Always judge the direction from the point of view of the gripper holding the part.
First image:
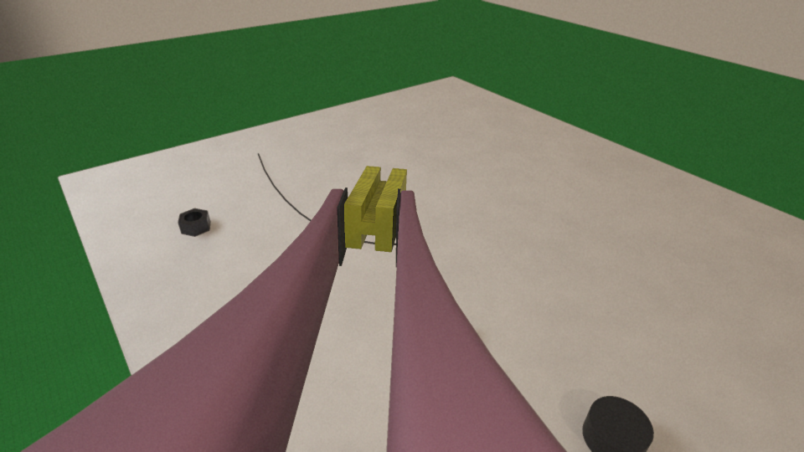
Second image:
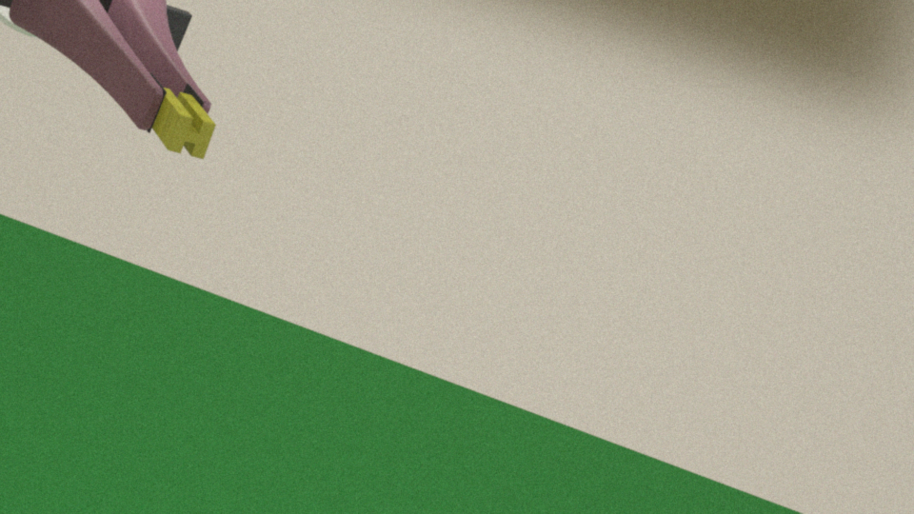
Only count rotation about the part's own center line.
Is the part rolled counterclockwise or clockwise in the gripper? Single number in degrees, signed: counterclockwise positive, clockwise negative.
-1
